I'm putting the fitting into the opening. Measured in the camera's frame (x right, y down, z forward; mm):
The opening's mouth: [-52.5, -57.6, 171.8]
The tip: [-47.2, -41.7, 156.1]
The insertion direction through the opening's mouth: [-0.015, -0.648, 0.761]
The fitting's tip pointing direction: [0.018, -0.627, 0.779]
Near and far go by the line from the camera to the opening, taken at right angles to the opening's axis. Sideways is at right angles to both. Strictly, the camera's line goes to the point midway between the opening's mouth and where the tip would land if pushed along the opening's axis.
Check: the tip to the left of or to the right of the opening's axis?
Right

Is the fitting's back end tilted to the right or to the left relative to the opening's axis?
Left

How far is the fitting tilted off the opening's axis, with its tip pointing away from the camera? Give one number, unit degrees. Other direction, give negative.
0
